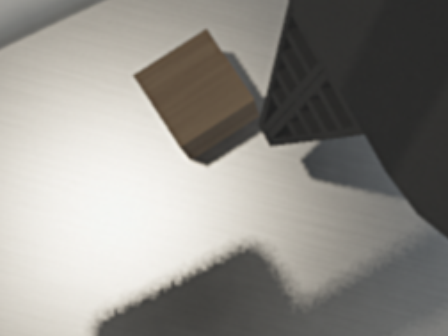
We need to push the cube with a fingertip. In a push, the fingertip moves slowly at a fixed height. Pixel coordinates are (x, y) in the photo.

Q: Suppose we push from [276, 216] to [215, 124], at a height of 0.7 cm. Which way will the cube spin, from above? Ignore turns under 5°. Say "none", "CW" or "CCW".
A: none
